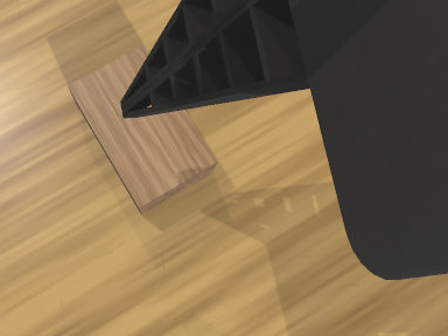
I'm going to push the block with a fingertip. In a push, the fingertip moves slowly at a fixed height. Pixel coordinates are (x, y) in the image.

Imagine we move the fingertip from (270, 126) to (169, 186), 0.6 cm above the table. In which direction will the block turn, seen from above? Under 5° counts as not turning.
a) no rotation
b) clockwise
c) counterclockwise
b
